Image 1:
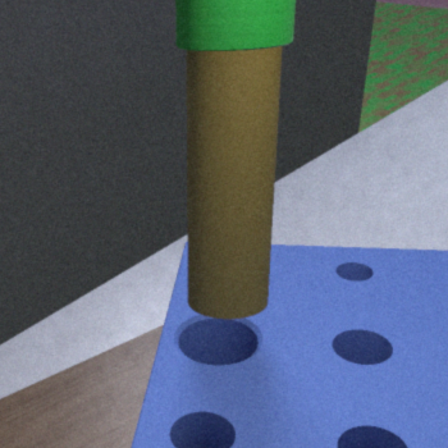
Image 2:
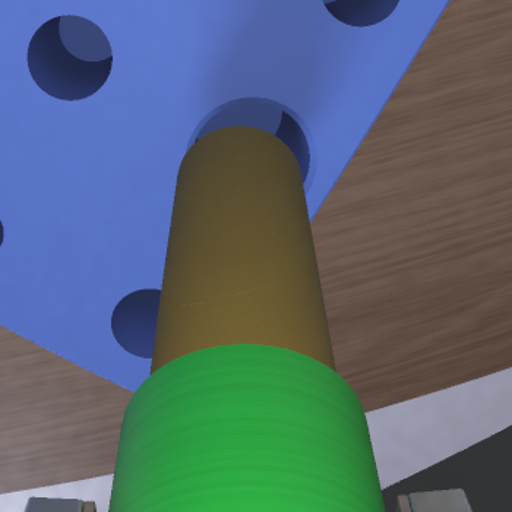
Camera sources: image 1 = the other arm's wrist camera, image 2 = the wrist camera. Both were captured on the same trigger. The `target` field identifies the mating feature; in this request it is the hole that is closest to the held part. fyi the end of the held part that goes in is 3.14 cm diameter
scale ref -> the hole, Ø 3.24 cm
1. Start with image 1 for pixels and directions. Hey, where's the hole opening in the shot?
(217, 337)

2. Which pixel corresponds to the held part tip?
(227, 301)

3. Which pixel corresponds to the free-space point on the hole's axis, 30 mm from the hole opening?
(218, 274)

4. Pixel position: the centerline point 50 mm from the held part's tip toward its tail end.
(230, 175)

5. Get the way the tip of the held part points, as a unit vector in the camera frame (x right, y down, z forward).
[0.05, 0.88, 0.48]

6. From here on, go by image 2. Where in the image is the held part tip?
(239, 184)

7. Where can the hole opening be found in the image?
(251, 162)

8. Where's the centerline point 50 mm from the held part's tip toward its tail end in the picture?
(241, 290)

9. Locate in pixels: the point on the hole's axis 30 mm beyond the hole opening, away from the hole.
(263, 197)

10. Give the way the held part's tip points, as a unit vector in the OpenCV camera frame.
[-0.05, -0.31, 0.95]

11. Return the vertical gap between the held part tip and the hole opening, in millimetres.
16 mm

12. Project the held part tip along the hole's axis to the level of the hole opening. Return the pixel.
(235, 166)

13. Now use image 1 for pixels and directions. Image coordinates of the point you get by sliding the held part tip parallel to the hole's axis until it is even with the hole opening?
(226, 333)

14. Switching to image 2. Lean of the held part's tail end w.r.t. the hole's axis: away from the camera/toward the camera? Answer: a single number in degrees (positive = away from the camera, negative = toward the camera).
6

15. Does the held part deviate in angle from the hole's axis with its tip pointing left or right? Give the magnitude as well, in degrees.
right, 6°

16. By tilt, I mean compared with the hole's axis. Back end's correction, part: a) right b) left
a

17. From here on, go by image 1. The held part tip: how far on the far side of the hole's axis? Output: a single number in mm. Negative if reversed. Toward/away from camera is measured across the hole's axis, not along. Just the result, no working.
3

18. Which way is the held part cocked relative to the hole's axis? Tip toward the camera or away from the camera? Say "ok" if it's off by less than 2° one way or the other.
toward

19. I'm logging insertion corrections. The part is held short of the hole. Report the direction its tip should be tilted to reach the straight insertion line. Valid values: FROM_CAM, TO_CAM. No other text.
FROM_CAM
